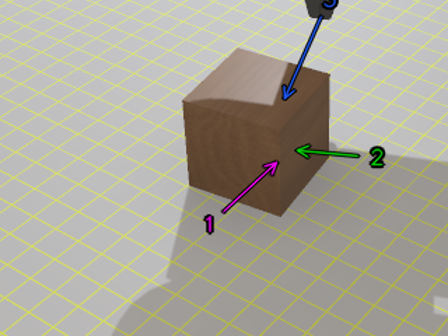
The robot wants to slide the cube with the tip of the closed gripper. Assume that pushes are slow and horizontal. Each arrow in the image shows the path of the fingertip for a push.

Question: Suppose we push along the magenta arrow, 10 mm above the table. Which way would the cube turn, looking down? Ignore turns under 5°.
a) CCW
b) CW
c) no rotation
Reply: a
